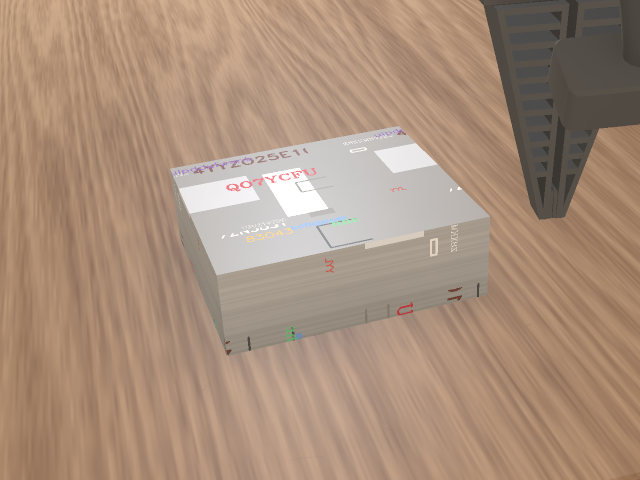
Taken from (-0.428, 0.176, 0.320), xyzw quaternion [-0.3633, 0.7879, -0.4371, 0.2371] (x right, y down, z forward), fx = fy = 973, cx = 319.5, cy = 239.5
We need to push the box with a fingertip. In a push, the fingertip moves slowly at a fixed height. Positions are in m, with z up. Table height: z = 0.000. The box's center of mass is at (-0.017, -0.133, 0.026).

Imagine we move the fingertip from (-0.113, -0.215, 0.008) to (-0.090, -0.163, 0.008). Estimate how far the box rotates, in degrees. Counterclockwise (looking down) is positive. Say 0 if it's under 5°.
-15
